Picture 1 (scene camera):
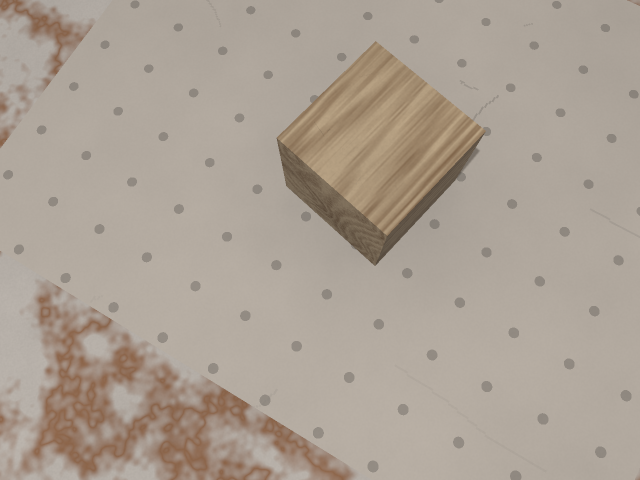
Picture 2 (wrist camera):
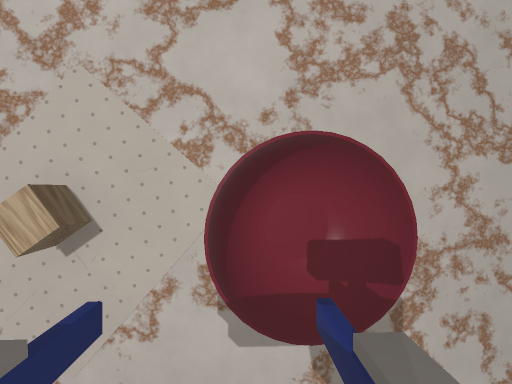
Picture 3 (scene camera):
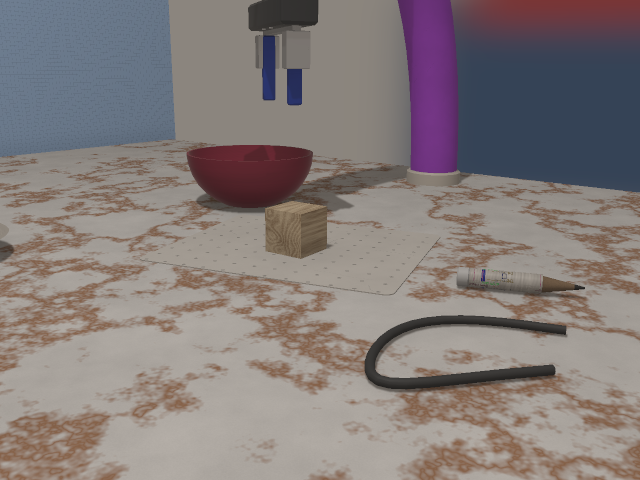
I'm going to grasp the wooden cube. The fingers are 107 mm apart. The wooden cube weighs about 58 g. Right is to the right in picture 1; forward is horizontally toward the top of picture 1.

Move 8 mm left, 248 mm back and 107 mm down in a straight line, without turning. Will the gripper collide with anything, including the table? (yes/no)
yes
